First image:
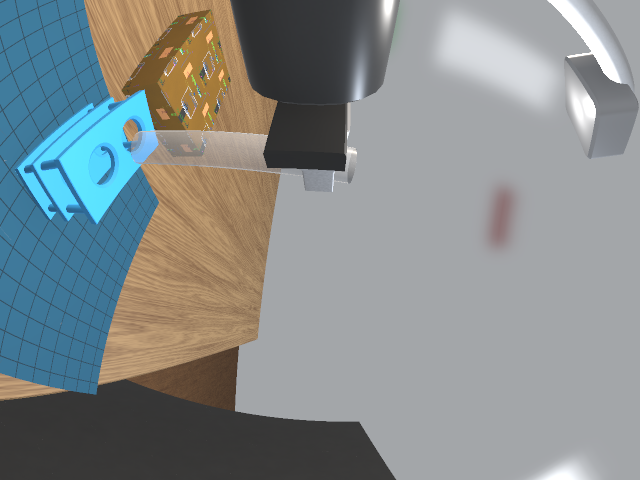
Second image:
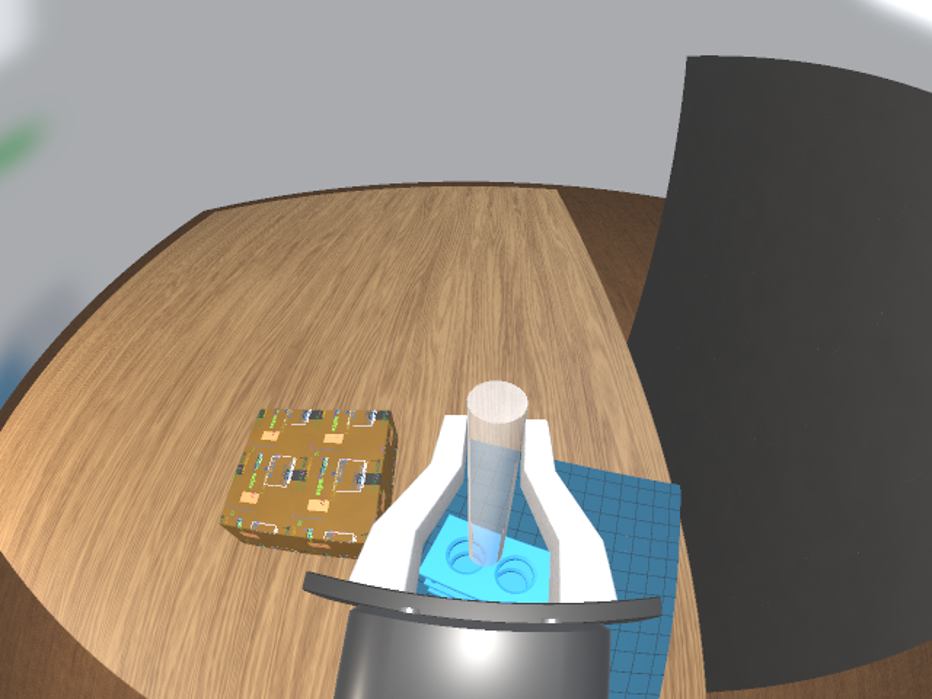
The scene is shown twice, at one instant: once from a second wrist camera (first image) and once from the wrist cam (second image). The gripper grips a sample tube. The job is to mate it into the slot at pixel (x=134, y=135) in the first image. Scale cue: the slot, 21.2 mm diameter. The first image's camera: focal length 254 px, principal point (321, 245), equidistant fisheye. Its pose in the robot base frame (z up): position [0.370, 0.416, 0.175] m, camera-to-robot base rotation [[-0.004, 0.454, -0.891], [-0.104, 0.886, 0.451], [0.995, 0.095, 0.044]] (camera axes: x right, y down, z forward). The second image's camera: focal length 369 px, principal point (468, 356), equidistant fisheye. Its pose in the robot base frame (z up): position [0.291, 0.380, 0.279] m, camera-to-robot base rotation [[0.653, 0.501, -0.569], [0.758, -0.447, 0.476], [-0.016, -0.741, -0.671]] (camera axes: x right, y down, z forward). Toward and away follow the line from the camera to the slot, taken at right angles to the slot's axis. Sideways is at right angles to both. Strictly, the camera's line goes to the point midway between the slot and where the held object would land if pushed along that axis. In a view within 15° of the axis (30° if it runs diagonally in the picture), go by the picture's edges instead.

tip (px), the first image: (139, 147)
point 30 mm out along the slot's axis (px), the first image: (172, 131)
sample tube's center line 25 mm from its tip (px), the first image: (174, 147)
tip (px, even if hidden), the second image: (485, 552)
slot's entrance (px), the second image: (466, 555)
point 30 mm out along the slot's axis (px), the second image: (465, 539)
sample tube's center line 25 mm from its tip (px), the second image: (487, 534)
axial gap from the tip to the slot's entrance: 10.6 mm
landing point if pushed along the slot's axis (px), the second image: (485, 557)
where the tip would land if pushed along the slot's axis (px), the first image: (126, 148)

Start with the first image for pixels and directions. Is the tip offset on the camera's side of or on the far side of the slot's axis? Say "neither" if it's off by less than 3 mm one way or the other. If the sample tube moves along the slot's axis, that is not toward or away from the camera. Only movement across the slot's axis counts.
camera's side

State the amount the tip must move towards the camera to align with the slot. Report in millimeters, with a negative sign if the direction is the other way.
-7.8

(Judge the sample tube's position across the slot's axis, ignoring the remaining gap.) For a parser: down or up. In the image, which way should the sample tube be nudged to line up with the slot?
up

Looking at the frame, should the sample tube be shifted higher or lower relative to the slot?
Higher

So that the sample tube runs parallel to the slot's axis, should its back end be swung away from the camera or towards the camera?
towards

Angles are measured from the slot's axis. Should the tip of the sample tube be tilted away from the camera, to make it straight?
Yes

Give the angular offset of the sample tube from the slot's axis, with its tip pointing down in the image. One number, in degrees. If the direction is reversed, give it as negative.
-3

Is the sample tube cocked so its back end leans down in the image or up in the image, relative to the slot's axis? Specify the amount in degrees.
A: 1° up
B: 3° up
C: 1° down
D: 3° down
D
